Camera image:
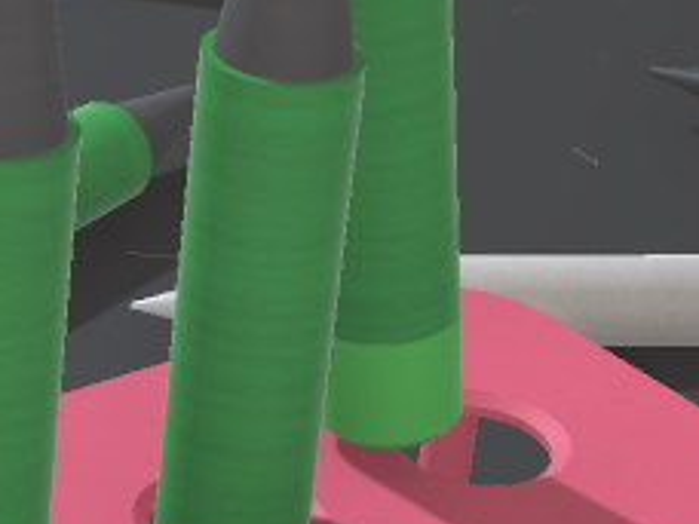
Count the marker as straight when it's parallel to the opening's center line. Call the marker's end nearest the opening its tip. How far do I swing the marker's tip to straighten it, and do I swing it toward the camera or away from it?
2°, toward the camera

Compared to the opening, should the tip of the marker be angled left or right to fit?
Left.

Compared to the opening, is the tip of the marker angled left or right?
Right.

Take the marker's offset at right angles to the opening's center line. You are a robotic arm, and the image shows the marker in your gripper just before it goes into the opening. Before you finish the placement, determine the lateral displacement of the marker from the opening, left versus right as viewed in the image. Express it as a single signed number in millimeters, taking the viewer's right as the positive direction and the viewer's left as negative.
-7.7 mm

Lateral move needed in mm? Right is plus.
7.7 mm

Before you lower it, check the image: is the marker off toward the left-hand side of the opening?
Yes

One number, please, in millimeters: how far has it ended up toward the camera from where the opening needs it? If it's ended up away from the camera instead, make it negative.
+2.5 mm
